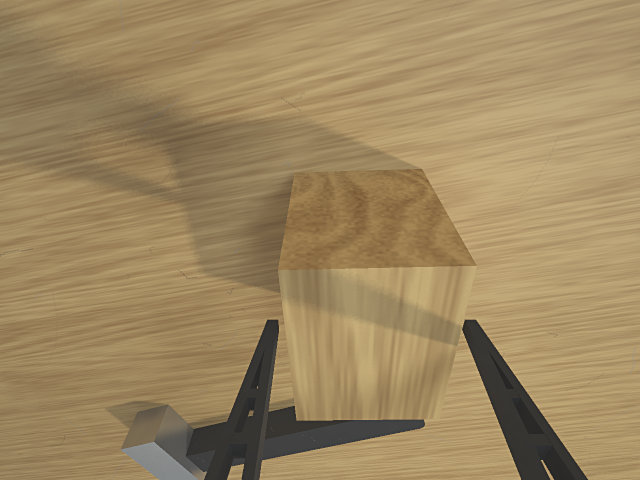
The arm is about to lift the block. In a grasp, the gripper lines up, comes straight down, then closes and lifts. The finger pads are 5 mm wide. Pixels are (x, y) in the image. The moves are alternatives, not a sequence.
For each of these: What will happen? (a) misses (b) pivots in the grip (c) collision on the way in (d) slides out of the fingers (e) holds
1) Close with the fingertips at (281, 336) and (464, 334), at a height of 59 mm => e
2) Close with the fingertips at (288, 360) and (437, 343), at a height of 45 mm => e
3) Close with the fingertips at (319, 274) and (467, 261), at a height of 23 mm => c
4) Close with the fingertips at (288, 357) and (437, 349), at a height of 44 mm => e
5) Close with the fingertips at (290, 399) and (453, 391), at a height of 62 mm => e
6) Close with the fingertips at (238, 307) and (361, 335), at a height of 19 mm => d
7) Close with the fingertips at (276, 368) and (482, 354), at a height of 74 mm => a
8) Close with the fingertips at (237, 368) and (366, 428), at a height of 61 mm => d
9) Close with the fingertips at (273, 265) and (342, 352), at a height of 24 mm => d
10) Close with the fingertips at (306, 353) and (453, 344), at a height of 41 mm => c
